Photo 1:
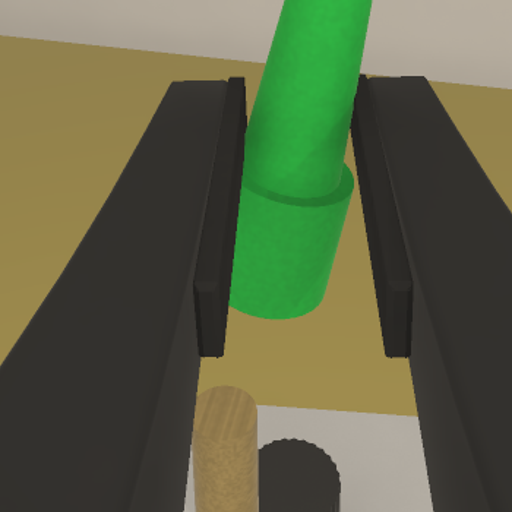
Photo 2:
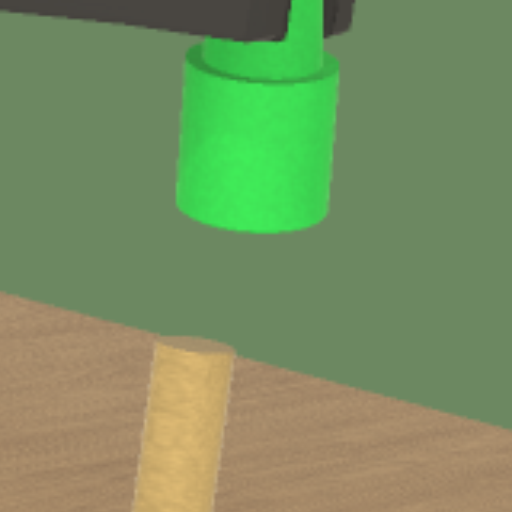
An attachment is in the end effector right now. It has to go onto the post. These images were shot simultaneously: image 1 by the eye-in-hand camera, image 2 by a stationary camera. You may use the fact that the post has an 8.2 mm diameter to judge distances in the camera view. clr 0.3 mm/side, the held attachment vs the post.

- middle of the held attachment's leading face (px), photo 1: (263, 276)
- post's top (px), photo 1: (223, 411)
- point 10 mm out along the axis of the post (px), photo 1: (221, 346)
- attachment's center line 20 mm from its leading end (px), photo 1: (297, 132)
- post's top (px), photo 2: (195, 344)
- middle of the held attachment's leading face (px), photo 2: (251, 207)
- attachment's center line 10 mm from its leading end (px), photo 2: (258, 112)
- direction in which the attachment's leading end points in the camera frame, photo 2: [-0.06, 0.93, 0.37]
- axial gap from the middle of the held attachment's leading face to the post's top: 1.58 cm
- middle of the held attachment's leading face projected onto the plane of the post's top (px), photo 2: (229, 361)
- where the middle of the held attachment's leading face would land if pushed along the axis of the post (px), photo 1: (264, 377)
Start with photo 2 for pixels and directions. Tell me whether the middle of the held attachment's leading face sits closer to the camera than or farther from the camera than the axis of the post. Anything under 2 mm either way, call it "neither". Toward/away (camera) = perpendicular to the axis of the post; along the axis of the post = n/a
closer
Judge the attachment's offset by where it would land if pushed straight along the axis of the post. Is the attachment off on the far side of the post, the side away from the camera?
No
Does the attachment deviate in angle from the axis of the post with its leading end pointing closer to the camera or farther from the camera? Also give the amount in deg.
11° farther
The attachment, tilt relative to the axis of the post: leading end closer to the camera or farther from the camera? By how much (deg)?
11° farther
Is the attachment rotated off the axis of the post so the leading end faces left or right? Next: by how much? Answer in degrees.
4° right
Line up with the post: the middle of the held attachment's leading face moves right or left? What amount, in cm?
0.36 cm left
